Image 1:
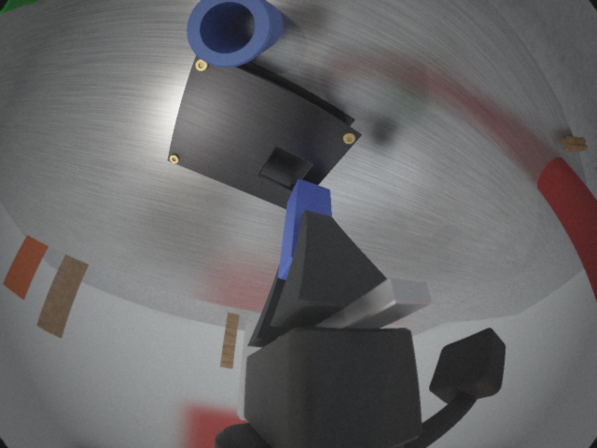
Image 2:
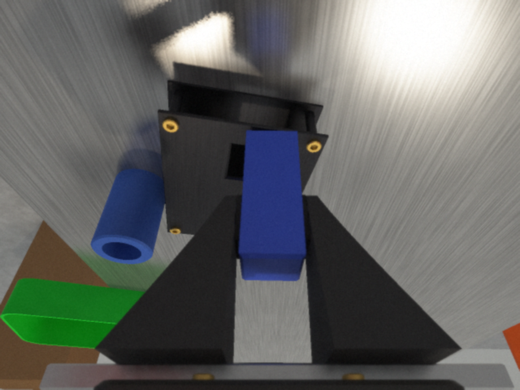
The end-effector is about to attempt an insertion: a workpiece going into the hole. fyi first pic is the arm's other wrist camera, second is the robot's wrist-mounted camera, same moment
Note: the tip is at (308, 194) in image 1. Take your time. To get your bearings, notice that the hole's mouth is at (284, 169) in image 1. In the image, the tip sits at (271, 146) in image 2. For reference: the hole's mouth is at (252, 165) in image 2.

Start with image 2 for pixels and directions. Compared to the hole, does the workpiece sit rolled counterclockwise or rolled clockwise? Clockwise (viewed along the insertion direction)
Counterclockwise
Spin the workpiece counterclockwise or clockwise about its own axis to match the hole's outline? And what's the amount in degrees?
Clockwise, 10 degrees
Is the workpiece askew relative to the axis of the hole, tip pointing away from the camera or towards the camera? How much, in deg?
Towards, 2 degrees
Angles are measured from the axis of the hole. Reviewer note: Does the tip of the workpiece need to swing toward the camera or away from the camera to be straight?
The tip needs to swing 2° away from the camera.
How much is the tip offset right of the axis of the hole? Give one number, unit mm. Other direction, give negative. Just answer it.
9
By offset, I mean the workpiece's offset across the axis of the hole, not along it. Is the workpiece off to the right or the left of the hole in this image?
The right
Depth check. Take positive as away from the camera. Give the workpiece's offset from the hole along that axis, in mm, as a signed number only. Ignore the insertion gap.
-19
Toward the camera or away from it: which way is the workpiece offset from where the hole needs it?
Toward
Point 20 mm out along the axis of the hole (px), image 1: (282, 190)
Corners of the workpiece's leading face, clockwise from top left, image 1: (299, 179), (327, 188), (315, 208), (289, 200)
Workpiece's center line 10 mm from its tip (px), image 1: (307, 205)
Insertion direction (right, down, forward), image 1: [0.02, -0.76, 0.65]
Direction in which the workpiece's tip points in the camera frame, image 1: [0.06, -0.74, 0.67]
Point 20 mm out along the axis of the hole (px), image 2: (251, 196)
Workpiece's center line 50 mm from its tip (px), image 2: (271, 249)
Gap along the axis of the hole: 7 mm
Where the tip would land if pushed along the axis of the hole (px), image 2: (270, 136)
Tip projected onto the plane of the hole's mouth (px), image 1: (308, 188)
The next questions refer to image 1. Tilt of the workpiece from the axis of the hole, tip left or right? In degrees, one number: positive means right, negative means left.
2
